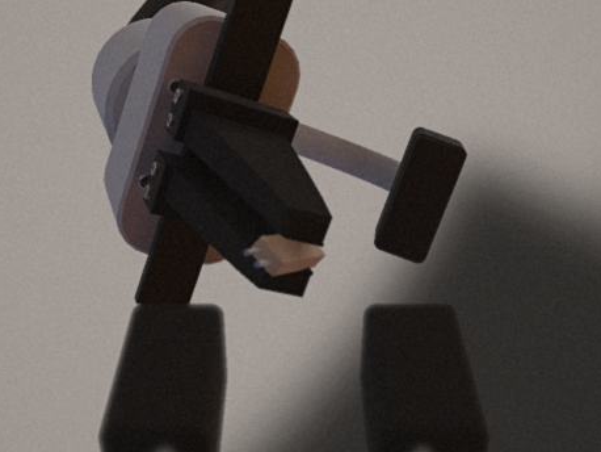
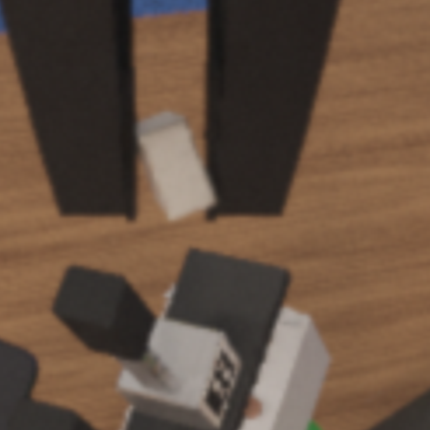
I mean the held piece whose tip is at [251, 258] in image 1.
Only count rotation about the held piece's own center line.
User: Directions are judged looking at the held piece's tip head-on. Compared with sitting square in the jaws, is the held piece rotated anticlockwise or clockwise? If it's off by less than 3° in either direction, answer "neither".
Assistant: Clockwise
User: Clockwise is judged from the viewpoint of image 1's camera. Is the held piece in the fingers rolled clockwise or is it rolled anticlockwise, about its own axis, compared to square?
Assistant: Clockwise
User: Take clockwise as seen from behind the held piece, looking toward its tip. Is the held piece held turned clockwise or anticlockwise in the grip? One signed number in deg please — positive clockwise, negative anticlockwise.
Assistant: -20.8
